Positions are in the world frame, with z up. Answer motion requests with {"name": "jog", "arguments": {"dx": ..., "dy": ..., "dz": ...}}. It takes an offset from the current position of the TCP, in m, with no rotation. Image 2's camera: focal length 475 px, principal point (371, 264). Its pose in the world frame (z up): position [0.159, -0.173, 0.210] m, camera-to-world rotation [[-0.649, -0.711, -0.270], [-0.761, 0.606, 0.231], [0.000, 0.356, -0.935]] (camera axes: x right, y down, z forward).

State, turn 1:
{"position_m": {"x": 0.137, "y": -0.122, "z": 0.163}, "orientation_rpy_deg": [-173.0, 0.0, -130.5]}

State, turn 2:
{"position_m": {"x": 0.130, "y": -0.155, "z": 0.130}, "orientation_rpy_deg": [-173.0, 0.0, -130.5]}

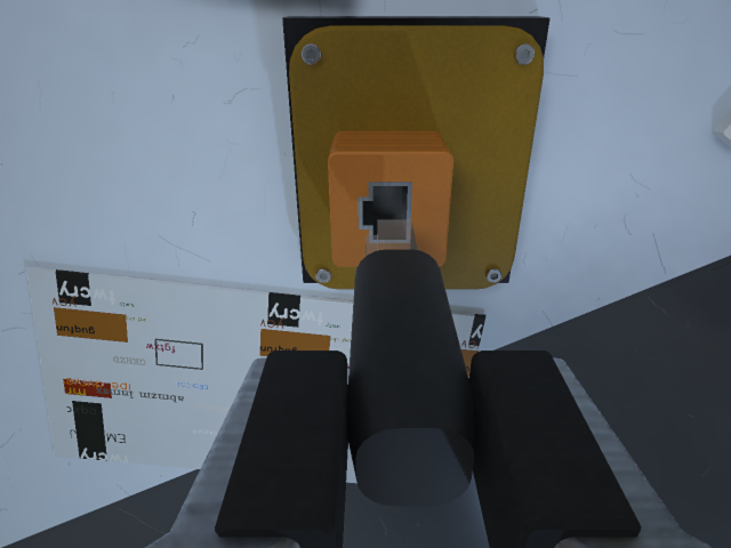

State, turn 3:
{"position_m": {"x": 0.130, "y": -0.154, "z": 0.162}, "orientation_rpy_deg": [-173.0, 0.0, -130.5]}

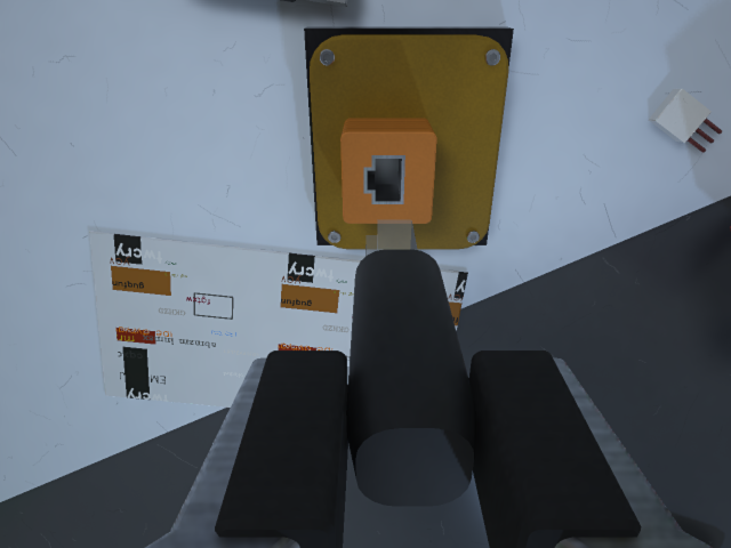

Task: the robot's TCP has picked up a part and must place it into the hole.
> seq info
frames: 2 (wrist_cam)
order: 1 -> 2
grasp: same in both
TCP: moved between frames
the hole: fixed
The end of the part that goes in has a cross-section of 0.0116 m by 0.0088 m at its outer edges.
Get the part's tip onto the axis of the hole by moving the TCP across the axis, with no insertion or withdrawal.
{"name": "jog", "arguments": {"dx": 0.000, "dy": 0.000, "dz": 0.000}}
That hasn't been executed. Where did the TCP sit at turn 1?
{"x": 0.137, "y": -0.122, "z": 0.163}
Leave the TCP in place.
{"name": "jog", "arguments": {"dx": 0.000, "dy": 0.000, "dz": 0.000}}
